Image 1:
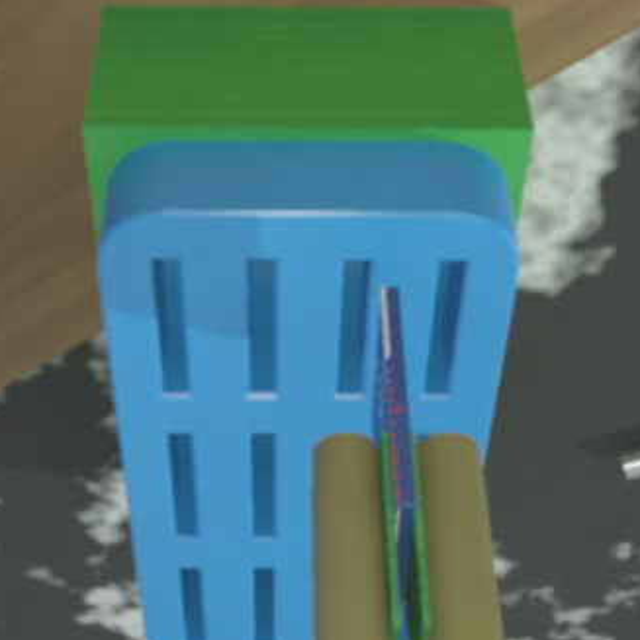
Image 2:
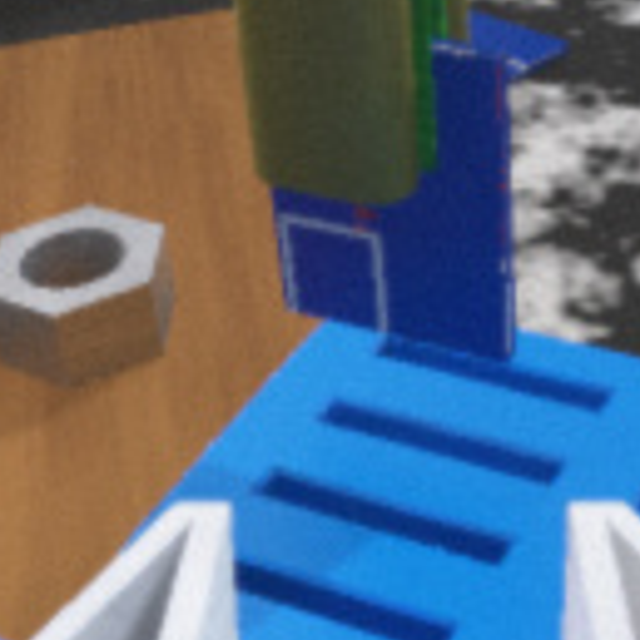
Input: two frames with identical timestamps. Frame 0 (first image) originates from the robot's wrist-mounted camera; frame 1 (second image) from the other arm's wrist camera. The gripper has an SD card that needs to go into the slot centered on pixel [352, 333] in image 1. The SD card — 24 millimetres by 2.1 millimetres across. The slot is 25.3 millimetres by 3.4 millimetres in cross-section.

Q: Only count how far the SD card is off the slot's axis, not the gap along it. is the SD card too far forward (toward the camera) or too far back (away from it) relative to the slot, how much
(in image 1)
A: too far forward, 5.1 mm
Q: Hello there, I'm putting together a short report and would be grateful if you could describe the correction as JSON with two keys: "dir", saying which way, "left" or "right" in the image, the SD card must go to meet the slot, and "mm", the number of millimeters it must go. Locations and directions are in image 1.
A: {"dir": "left", "mm": 3.8}
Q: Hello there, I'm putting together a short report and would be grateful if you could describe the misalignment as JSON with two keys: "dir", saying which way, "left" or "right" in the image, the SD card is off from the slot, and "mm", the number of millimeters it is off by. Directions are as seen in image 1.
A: {"dir": "right", "mm": 3.8}
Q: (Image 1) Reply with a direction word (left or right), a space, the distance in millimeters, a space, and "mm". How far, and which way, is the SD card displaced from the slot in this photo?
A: right 3.8 mm
